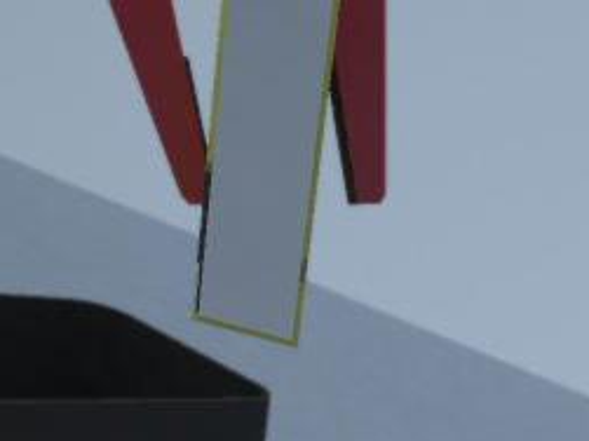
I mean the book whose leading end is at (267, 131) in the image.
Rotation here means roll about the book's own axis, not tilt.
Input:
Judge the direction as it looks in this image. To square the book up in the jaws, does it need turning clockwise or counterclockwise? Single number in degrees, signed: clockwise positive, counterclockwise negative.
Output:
-18
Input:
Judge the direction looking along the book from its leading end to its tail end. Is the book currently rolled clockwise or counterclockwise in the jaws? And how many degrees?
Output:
clockwise, 18°
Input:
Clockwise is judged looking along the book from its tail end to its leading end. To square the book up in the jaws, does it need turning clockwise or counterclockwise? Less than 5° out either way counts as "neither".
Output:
clockwise
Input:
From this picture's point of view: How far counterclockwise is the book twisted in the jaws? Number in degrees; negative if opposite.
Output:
-18
